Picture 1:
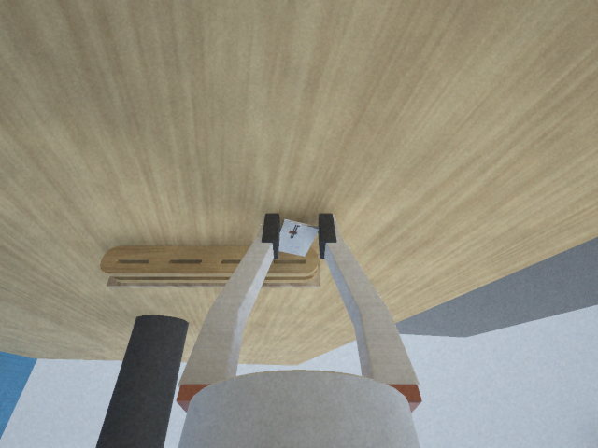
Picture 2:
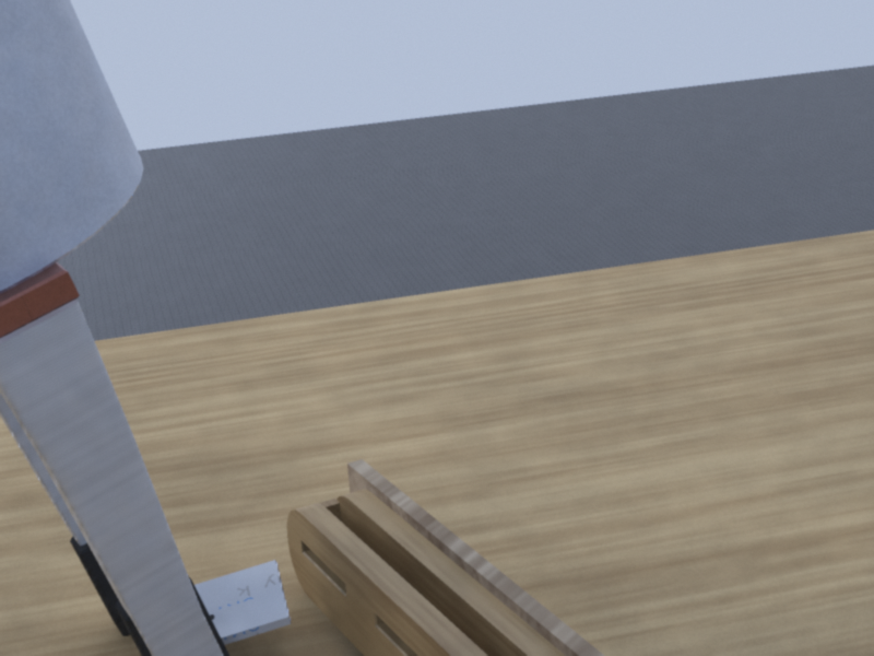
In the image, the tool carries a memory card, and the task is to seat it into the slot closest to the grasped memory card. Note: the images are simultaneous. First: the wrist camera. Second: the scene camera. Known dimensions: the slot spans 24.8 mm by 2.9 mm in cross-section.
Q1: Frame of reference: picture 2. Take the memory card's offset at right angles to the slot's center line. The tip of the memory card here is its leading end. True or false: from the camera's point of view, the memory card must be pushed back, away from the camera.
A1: False
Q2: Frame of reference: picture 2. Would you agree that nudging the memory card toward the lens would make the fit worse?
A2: No
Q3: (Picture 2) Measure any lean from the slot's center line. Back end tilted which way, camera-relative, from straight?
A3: Away from the camera.
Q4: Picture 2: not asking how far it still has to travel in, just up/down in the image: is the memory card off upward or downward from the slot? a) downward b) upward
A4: a
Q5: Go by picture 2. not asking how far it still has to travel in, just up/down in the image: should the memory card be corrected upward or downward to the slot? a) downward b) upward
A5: b
